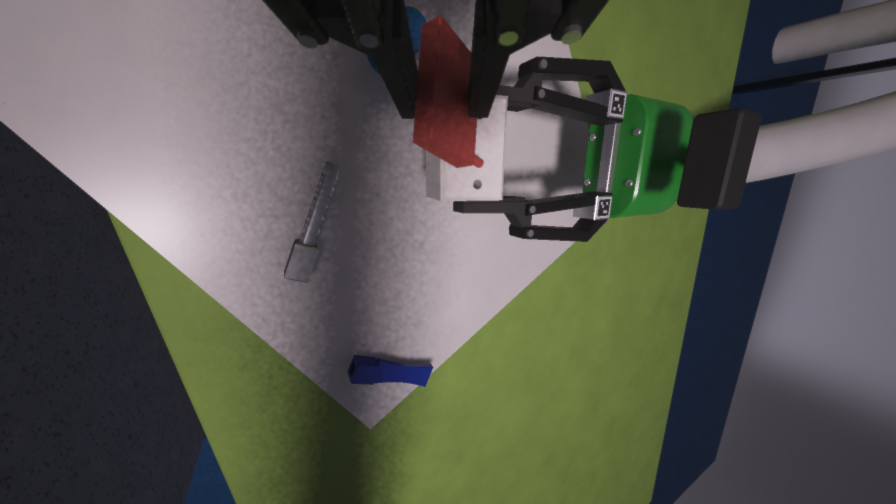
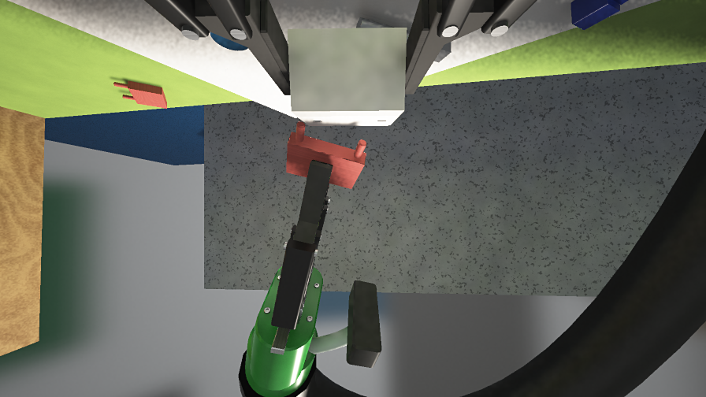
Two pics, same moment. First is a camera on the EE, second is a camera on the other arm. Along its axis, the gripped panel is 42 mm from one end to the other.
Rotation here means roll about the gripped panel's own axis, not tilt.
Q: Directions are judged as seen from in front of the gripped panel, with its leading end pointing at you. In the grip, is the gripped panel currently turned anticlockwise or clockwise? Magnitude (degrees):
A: 5 degrees anticlockwise
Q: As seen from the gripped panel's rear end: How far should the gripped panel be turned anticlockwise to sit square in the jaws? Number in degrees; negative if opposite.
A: 5
